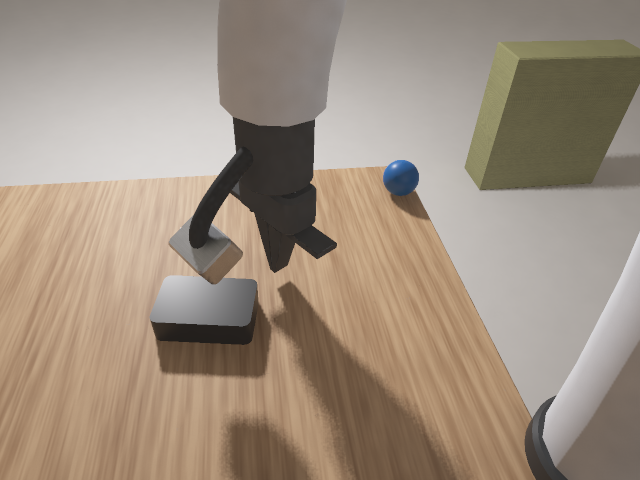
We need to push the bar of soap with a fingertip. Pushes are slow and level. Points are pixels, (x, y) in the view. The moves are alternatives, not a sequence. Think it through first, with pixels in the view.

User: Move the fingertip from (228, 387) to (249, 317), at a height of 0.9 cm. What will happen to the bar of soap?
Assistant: Center of mass: (207, 309)
Looking along the push, its line passes 3.8 cm right of the center of mass.
Pushing on the right turns it counterclockwise.
Answer: It slides, and turns counterclockwise by about 30° (seen from above).

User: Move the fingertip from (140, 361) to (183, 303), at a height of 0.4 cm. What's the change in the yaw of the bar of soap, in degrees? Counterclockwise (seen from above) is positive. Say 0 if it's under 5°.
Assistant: Center of mass: (207, 309)
Looking along the push, its line passes 2.7 cm left of the center of mass.
Pushing on the left turns it clockwise.
Answer: -40

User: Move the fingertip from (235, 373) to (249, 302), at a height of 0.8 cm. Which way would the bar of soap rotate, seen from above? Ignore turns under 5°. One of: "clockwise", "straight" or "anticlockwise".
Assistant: Center of mass: (207, 309)
Looking along the push, its line passes 3.4 cm right of the center of mass.
Pushing on the right turns it counterclockwise.
Answer: anticlockwise

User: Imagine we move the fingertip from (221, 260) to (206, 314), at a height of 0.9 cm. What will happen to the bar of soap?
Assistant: Center of mass: (207, 309)
The line of the push goes through the center of mass.
That leaves almost no lever to turn it.
Answer: It slides along with almost no turn.

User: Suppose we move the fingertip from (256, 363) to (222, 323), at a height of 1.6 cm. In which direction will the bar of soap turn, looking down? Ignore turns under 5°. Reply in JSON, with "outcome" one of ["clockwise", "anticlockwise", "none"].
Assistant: Center of mass: (207, 309)
Looking along the push, its line passes 0.1 cm right of the center of mass.
The fingertip meets that side 42° from head-on, so it slides along it, and the force ends up right of the center of mass.
That turns it counterclockwise.
Answer: {"outcome": "anticlockwise"}

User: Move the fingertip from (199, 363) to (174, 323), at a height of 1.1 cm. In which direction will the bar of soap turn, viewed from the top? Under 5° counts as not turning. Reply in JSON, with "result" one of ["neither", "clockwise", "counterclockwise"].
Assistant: Center of mass: (207, 309)
Looking along the push, its line passes 2.9 cm left of the center of mass.
Pushing on the left turns it clockwise.
Answer: {"result": "clockwise"}

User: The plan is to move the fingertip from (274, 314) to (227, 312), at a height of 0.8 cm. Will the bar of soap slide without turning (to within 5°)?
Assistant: Center of mass: (207, 309)
Looking along the push, its line passes 0.1 cm right of the center of mass.
That leaves almost no lever to turn it.
Answer: Yes.

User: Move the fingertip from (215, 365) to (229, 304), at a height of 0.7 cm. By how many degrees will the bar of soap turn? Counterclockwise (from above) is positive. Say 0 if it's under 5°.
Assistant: Center of mass: (207, 309)
Looking along the push, its line passes 1.7 cm right of the center of mass.
Pushing on the right turns it counterclockwise.
Answer: 44
